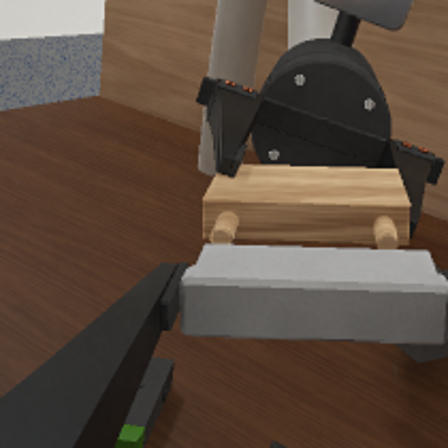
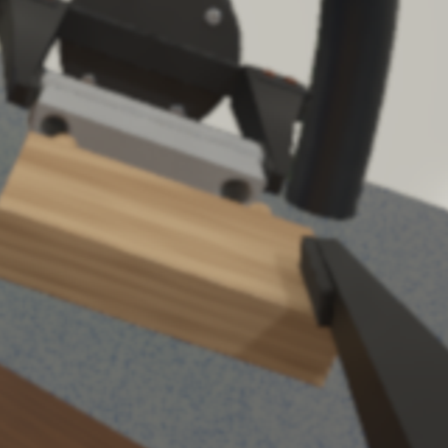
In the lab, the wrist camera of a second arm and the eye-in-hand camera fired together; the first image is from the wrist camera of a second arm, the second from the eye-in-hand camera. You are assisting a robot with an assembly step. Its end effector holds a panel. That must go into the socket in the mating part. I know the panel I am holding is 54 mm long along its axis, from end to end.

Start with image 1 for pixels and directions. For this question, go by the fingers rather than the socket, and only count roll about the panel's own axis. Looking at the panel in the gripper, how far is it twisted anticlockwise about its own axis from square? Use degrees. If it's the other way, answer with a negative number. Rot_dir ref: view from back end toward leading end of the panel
-18.0
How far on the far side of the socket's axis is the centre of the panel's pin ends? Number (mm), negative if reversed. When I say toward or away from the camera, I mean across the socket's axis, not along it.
-1.6
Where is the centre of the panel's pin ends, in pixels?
[304, 241]
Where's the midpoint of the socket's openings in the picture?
[315, 268]
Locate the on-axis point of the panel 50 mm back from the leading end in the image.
[308, 186]
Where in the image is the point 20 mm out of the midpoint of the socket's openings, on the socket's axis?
[317, 239]
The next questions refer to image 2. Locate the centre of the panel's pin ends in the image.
[161, 181]
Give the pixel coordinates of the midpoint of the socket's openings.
[144, 162]
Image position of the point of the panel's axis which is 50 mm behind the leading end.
[162, 287]
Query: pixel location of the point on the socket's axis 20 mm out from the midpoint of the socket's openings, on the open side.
[143, 194]
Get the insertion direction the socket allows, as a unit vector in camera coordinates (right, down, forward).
[0.04, -0.22, 0.97]
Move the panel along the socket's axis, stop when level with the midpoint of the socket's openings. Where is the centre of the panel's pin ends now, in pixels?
[161, 160]
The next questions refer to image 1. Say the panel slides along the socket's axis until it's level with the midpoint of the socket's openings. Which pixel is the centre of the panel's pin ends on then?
[302, 261]
